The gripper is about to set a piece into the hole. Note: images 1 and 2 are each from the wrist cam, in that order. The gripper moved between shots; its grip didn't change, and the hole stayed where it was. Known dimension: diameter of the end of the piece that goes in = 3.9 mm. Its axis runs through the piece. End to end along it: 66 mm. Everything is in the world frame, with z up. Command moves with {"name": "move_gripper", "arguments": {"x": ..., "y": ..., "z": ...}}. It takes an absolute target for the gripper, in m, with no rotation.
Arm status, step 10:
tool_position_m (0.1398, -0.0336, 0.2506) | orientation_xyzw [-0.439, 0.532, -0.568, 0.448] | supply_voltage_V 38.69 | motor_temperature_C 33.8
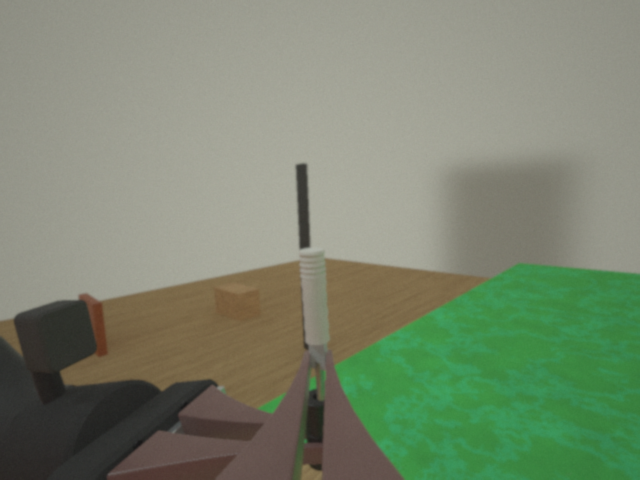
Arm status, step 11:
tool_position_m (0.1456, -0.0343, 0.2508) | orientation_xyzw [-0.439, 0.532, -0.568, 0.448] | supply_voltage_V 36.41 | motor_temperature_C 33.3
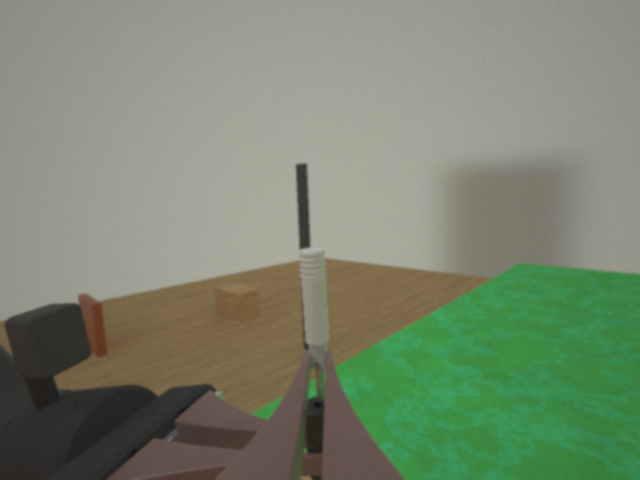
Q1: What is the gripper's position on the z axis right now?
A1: 0.2508
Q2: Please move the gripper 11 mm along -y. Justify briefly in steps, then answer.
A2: Now at (0.1456, -0.0343, 0.2508)
Move by (0.0000, -0.0110, 0.0000)
x: 0.1456 + 0.0000 = 0.1456
y: -0.0343 - 0.0110 = -0.0453
z: 0.2508 + 0.0000 = 0.2508
Answer: {"name": "move_gripper", "arguments": {"x": 0.1456, "y": -0.0453, "z": 0.2508}}
